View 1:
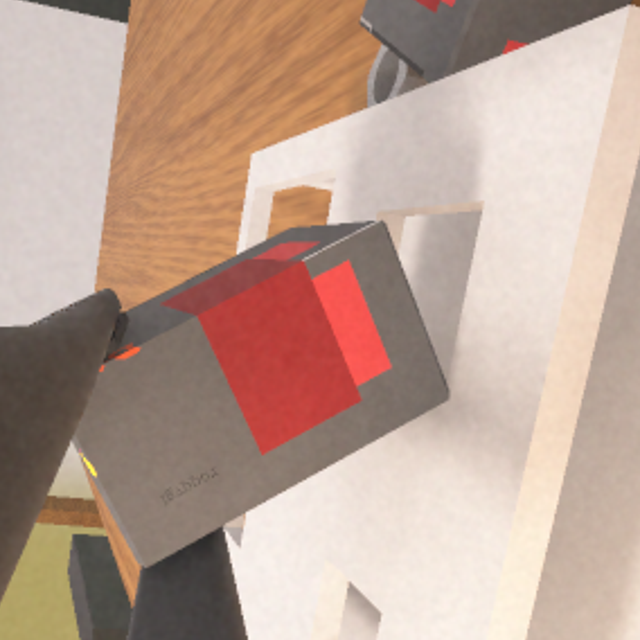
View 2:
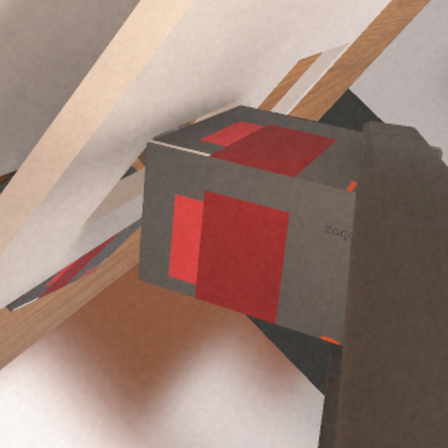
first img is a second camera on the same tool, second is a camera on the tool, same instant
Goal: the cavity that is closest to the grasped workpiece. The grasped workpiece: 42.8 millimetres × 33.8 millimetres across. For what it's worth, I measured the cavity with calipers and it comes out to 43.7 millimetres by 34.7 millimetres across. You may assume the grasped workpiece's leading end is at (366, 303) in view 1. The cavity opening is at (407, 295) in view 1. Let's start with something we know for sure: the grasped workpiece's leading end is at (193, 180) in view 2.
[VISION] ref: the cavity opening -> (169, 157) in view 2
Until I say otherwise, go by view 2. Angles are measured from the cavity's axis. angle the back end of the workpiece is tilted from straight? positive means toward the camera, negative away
+23°
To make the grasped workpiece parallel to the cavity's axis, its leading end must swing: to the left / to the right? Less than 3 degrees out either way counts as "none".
right
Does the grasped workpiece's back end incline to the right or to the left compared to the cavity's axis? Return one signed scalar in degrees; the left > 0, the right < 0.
-26
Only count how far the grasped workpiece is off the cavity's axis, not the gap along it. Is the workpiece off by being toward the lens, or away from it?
Toward the lens, 4.3 mm.
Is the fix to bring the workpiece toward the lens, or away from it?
Away from the lens, 4.3 mm.
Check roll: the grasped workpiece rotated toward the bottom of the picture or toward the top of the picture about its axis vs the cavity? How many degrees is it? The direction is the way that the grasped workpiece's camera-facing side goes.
0 degrees
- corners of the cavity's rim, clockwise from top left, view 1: (377, 211), (484, 200), (443, 398), (349, 365)
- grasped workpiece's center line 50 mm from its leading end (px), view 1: (139, 423)
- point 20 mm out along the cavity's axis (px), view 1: (314, 280)
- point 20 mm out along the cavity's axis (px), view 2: (220, 209)
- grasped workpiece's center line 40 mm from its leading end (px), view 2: (334, 217)
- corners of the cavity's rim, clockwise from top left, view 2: (155, 136), (242, 99), (179, 172), (77, 231)
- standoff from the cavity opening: 9.8 mm
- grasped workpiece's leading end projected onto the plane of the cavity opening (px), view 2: (167, 154)
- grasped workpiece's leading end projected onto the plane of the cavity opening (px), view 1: (412, 309)
